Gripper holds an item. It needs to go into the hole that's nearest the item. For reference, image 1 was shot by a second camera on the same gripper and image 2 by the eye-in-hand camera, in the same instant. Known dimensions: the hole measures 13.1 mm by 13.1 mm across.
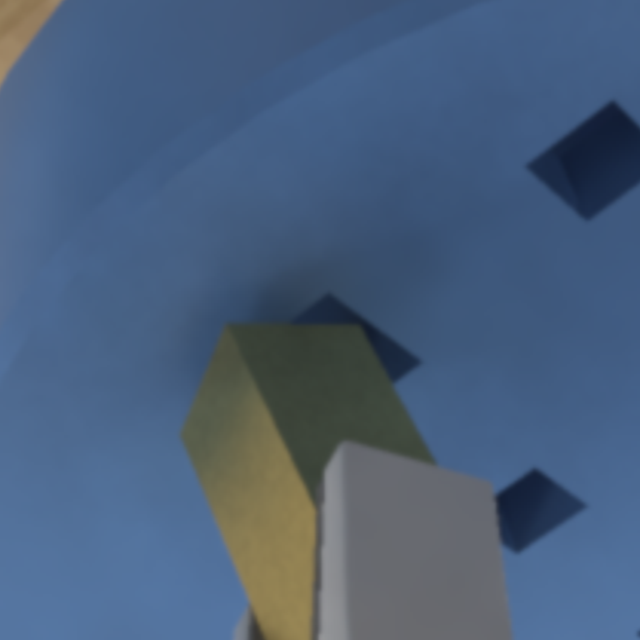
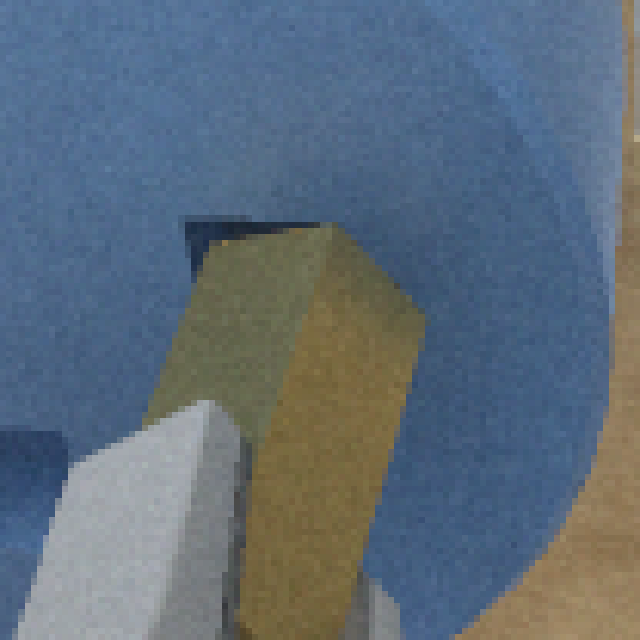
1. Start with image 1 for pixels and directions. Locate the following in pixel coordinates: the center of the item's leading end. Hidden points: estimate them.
(266, 374)

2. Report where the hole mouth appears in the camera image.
(321, 369)

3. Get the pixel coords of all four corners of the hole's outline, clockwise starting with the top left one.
(217, 377), (328, 292), (423, 362), (314, 441)

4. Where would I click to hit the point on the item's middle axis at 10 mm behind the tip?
(307, 457)

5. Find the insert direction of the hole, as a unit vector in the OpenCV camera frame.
[-0.18, -0.62, 0.77]

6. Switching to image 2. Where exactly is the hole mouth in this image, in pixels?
(270, 276)

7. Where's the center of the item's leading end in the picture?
(321, 273)

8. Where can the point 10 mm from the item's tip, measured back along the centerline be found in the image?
(283, 390)

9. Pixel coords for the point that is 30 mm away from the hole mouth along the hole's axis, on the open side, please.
(185, 636)

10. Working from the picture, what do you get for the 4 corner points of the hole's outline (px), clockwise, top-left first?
(180, 216), (341, 224), (358, 334), (203, 325)

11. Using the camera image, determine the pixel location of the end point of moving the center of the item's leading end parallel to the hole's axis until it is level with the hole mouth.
(324, 257)

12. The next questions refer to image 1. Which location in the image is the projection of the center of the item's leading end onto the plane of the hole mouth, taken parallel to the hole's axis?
(264, 361)

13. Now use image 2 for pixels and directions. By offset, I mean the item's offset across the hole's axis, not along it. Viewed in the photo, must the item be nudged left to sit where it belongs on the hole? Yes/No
Yes

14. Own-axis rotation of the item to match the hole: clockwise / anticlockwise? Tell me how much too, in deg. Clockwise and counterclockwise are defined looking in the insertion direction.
28.0 degrees clockwise

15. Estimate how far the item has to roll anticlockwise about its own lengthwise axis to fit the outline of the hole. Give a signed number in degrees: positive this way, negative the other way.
-28.0

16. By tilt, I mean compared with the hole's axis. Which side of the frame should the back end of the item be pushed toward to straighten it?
Right

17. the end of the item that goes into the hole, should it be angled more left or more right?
left

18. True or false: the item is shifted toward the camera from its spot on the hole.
True

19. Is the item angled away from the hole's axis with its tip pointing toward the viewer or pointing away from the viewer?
Toward

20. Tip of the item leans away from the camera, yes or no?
No

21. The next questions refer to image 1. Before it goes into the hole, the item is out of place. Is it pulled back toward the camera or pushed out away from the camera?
Pulled back

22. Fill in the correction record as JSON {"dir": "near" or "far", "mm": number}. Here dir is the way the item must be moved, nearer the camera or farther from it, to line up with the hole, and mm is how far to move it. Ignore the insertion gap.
{"dir": "far", "mm": 2.6}
